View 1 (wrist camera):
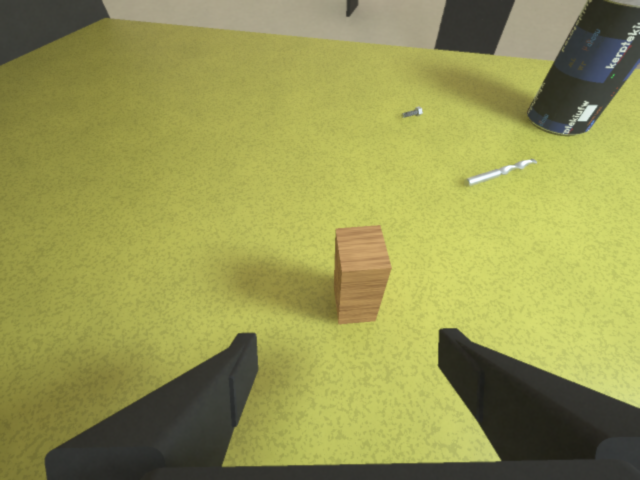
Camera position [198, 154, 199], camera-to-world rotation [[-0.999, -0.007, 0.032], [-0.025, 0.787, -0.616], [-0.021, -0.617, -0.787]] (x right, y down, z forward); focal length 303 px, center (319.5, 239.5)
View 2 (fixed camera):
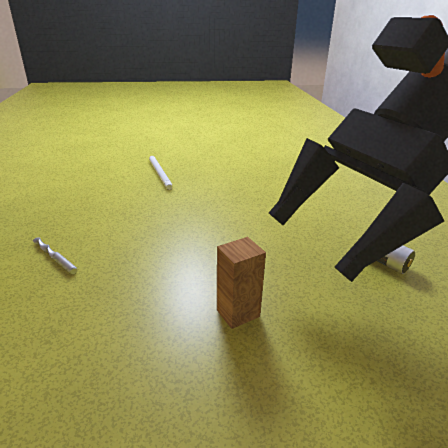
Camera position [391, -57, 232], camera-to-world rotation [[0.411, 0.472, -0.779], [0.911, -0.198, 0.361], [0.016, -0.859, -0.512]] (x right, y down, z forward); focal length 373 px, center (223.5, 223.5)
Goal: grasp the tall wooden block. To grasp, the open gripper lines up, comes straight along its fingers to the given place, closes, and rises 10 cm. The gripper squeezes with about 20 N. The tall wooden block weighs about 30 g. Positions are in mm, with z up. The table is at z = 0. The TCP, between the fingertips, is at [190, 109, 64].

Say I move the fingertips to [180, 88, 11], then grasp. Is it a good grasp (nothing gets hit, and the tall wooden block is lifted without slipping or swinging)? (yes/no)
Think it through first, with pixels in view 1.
Open fingertips: [293, 344] and [421, 341]
Their height above the table: 11 mm
Way in: clear.
Between the pads: nothing. They close 16 mm to the side of it.
Answer: no

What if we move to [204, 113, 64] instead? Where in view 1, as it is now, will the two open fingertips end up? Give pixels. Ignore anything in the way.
[223, 360] and [405, 356]

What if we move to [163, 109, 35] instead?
[320, 371] and [474, 368]

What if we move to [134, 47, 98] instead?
[380, 196] and [548, 192]

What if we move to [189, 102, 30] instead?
[271, 358] and [417, 354]
